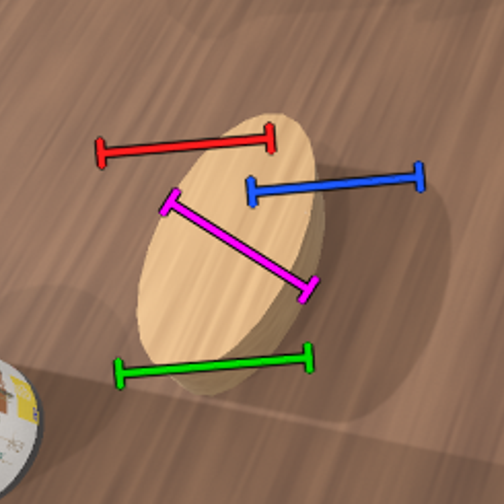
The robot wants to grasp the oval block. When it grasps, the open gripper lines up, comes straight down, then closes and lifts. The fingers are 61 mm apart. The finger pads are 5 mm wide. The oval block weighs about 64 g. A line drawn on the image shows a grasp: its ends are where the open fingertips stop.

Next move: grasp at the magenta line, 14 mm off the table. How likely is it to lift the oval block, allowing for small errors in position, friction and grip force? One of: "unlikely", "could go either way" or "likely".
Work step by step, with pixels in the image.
Open fingertips: [169, 202] and [308, 289]
Way in: clear.
The fingers overlap it by 16 mm from their tips.
Width at the pads: 49 mm
Once gripped, the pads press on it about 10° from head-on.
Weight: about 64 g
Center of mass: [239, 253], 3 mm horizontally from the middle of where it's gripped
The pads can hold that.
Answer: likely
